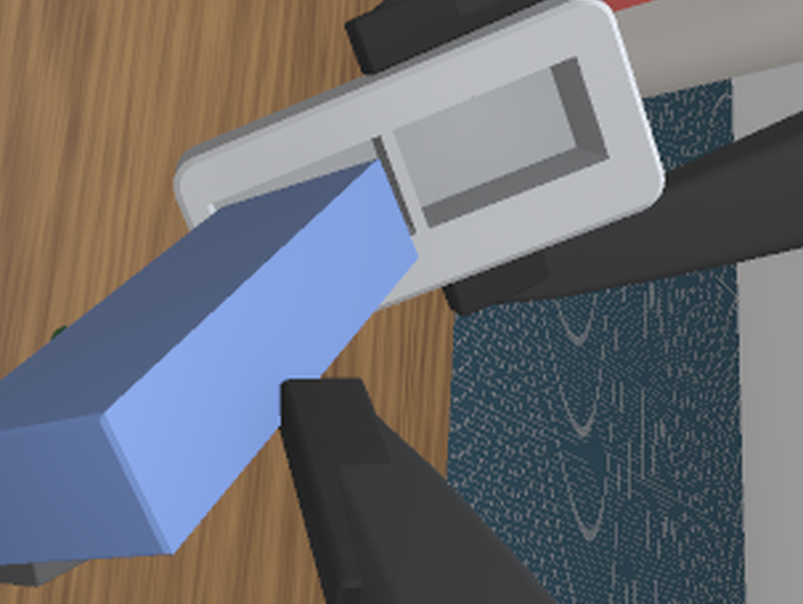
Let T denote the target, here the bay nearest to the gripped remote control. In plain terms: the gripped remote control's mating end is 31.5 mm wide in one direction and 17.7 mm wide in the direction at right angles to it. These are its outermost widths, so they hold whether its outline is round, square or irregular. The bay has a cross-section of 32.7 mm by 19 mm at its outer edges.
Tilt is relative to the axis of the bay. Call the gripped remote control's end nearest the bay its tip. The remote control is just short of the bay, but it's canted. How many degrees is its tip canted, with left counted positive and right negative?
-28°

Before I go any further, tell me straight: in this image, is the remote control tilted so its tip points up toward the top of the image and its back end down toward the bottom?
Yes

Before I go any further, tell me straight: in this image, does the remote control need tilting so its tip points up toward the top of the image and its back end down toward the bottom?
No

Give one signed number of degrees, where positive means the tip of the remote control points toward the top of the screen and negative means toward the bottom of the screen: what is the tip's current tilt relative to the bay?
13

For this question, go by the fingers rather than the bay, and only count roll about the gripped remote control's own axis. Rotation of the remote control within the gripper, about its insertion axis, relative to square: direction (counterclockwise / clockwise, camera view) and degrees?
counterclockwise, 28°

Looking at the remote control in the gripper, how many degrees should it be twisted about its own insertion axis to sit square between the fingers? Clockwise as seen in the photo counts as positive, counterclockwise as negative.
28°
